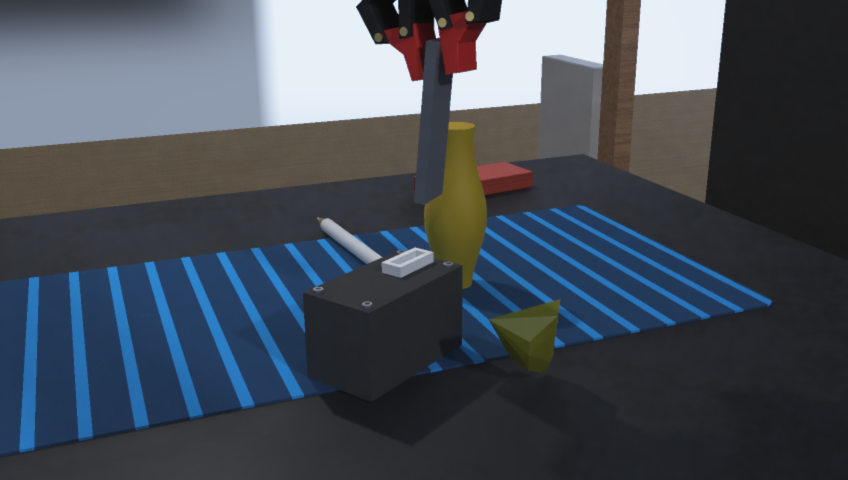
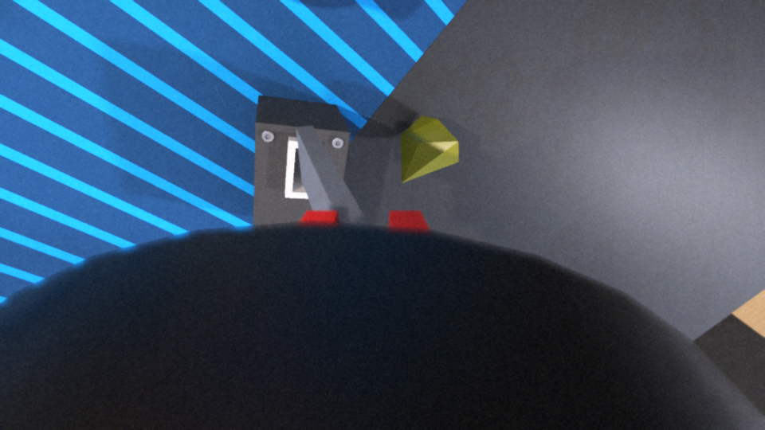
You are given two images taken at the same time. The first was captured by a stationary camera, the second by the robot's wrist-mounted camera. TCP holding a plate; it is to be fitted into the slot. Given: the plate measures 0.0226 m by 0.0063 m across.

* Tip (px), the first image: (428, 198)
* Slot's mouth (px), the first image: (407, 257)
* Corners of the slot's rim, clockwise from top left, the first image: (389, 262), (415, 250), (425, 252), (399, 264)
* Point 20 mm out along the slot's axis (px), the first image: (407, 221)
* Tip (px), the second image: (306, 154)
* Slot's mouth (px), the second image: (300, 171)
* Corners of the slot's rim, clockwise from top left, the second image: (295, 147), (310, 149), (305, 193), (291, 192)
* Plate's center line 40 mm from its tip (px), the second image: (329, 204)
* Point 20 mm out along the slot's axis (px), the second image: (303, 190)
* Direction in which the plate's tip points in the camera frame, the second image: [-0.33, -0.52, 0.79]
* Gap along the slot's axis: 28.0 mm
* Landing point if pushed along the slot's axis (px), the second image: (302, 130)
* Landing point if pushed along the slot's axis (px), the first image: (428, 246)
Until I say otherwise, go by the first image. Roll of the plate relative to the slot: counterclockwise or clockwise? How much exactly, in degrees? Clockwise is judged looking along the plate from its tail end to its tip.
Counterclockwise, 10.3°
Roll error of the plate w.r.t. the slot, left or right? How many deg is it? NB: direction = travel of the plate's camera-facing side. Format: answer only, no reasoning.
Right, 10.3°
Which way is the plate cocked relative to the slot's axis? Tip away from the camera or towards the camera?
Away
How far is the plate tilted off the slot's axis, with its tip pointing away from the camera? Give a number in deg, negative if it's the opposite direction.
3.5
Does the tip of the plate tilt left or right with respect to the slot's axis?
Left
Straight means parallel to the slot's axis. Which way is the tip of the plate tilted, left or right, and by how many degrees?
Left, 4.7 degrees
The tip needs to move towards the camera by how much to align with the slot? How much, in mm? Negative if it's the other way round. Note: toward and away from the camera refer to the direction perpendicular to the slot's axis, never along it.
16.6
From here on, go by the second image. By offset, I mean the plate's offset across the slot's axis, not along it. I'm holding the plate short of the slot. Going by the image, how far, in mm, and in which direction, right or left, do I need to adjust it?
3.7 mm, left
